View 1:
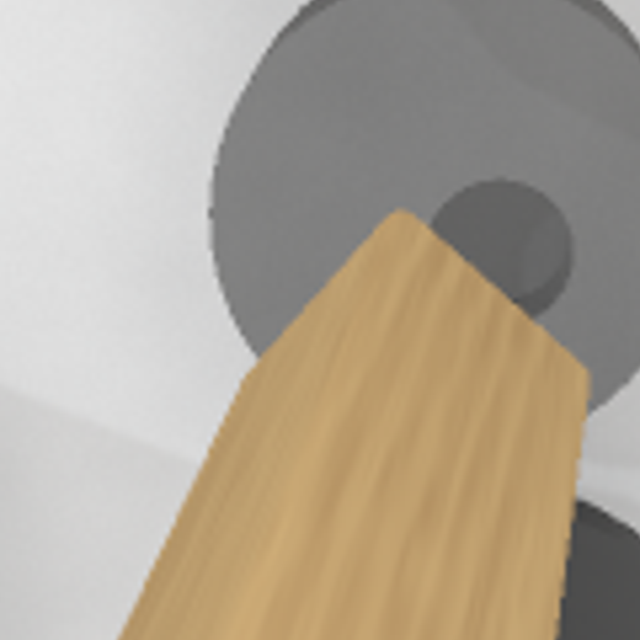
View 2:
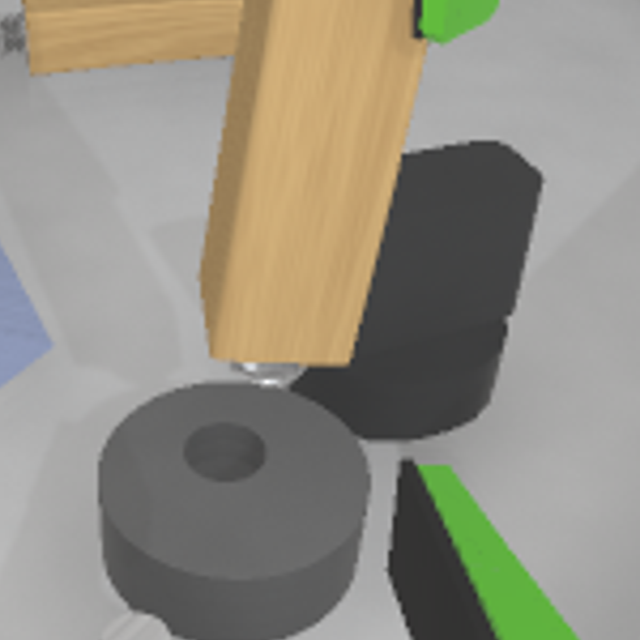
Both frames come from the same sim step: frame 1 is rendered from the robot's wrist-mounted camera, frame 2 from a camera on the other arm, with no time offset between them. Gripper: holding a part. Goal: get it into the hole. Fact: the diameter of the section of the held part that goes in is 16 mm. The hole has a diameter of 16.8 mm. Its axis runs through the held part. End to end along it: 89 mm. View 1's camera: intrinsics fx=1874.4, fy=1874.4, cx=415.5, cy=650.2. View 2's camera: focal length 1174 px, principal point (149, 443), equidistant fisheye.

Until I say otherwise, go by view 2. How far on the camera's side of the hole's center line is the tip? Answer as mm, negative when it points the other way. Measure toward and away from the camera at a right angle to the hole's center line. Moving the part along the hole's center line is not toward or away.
4.0
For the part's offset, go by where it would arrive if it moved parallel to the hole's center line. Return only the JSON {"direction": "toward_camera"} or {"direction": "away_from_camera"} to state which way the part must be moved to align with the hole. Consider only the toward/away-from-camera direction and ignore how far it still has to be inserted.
{"direction": "away_from_camera"}
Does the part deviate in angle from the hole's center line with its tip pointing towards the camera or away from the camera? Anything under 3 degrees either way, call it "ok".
ok
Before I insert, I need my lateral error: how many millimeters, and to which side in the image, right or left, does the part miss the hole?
6.3 mm, right
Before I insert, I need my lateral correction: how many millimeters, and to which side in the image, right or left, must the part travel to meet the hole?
6.3 mm, left
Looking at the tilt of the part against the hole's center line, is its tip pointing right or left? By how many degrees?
6 degrees left
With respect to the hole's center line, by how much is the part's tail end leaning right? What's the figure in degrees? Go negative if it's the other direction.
6
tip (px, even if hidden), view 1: (426, 343)
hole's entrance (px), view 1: (498, 254)
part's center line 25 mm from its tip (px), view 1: (393, 448)
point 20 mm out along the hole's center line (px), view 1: (500, 308)
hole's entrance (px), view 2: (225, 451)
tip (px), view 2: (263, 358)
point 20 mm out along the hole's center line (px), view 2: (228, 377)
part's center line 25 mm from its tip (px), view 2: (286, 248)
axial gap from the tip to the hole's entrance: 28.5 mm
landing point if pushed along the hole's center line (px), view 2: (255, 467)
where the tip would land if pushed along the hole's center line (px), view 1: (432, 263)
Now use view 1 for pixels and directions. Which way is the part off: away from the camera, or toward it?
away
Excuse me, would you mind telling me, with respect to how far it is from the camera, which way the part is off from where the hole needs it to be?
Too far from the camera
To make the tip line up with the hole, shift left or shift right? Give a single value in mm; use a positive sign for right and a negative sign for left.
7.4
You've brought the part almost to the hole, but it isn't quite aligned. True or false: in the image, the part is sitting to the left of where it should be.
True
